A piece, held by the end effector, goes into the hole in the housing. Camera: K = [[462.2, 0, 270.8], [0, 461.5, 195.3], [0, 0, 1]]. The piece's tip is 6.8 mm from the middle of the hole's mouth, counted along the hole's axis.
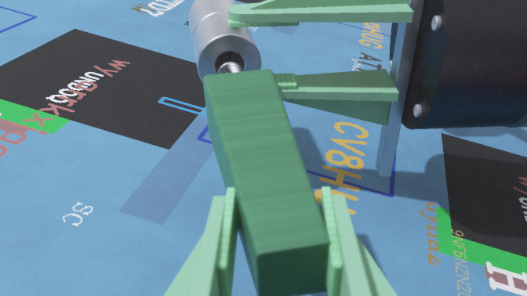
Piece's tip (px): (230, 74)
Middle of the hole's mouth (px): (229, 66)
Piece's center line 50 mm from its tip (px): (254, 149)
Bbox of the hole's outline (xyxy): [214, 51, 244, 80]
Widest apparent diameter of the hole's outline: 30 px
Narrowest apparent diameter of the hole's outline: 28 px
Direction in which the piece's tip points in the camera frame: [-0.20, -0.62, 0.75]
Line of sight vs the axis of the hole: 24.6°
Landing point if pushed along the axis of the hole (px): (228, 66)
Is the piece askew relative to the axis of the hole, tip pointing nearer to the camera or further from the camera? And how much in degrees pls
0.0°
